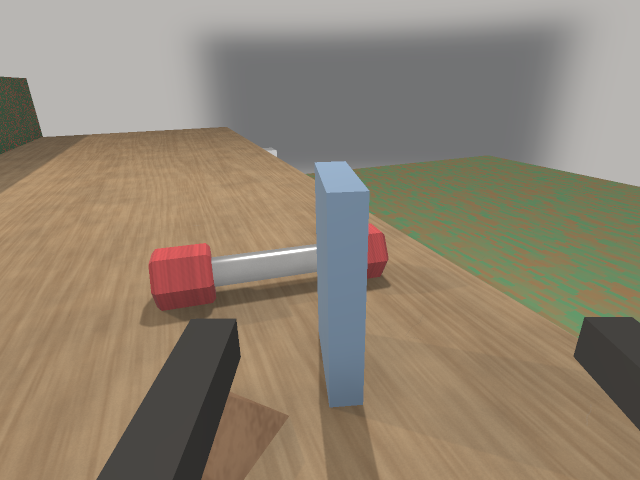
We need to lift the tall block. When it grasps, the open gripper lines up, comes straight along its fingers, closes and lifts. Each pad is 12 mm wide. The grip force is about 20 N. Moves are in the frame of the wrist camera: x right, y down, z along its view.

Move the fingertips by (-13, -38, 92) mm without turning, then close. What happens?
It's held firmly, and lifts cleanly.
